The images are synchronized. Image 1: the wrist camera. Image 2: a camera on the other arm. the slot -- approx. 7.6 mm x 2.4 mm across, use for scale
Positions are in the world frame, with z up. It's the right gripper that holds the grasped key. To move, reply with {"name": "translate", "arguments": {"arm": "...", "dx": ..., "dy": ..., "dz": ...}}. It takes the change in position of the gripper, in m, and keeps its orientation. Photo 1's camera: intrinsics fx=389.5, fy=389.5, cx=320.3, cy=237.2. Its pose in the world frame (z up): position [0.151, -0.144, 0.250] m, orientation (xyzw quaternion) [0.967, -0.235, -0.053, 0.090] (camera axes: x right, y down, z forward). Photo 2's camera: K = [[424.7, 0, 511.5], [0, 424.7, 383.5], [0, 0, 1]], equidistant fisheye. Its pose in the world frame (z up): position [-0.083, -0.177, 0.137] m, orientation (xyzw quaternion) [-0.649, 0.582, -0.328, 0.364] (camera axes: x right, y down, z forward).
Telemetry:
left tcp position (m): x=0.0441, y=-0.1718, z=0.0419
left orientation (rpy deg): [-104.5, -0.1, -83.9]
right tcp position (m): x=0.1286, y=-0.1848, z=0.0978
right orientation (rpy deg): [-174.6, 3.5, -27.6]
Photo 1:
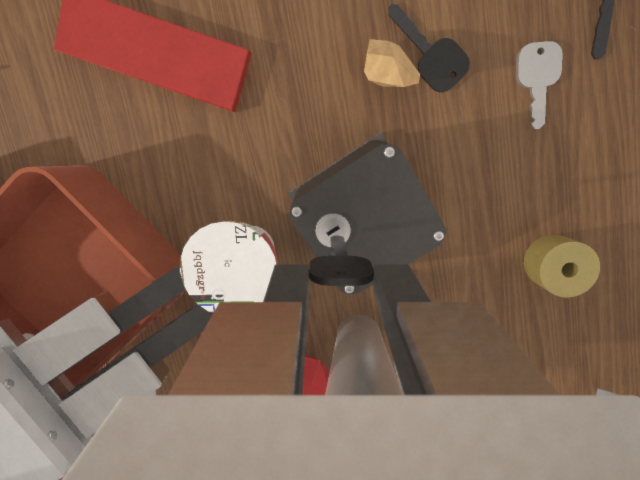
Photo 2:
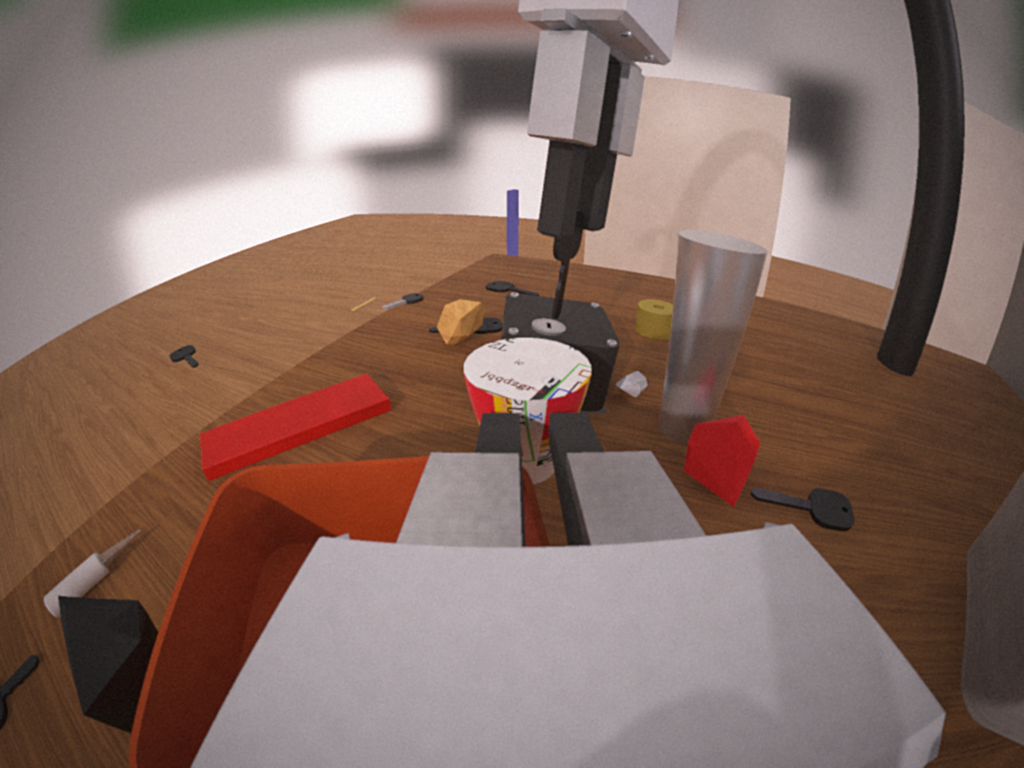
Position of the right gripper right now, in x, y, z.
x=0.1286, y=-0.1848, z=0.0978
